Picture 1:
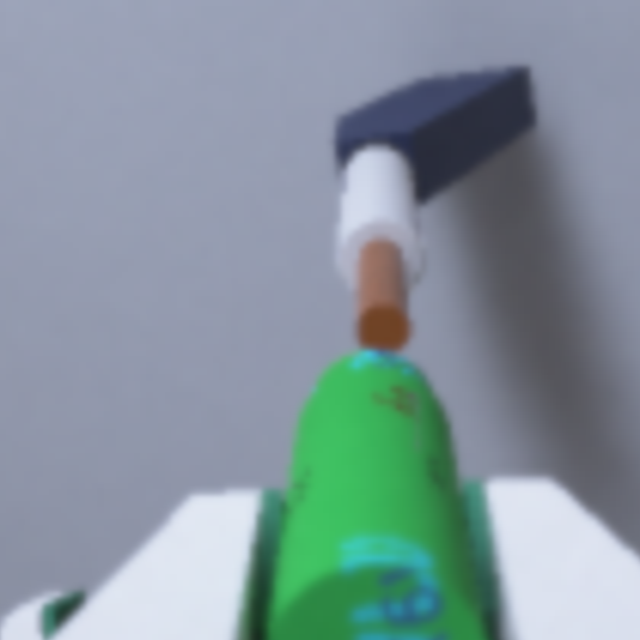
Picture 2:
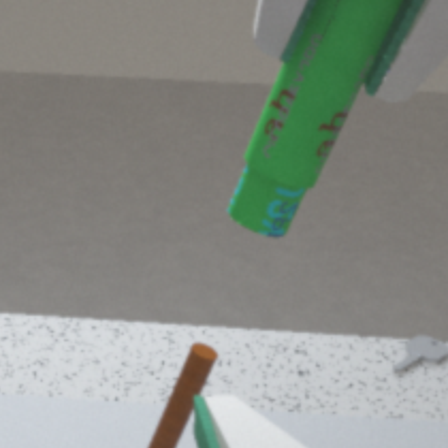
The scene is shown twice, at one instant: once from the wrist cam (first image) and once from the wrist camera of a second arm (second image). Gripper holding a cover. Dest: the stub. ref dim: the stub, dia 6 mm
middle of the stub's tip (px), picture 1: (383, 330)
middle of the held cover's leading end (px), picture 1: (373, 410)
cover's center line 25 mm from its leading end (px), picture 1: (374, 493)
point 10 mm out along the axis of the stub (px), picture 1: (383, 351)
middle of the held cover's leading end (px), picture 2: (256, 222)
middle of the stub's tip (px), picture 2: (204, 350)
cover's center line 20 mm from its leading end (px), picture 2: (301, 121)
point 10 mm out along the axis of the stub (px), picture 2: (222, 310)
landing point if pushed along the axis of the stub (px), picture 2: (199, 351)
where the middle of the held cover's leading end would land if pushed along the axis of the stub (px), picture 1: (373, 338)

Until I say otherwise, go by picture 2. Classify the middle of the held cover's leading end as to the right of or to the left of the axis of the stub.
left
